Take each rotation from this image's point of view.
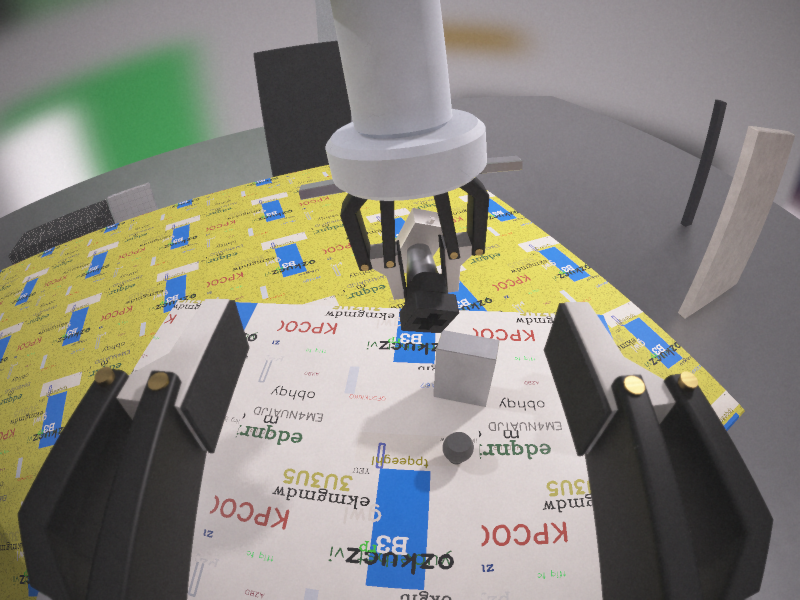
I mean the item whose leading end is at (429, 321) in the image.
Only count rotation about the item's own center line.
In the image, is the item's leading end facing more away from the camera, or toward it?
Toward
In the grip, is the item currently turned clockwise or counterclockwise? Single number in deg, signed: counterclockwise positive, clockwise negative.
-26
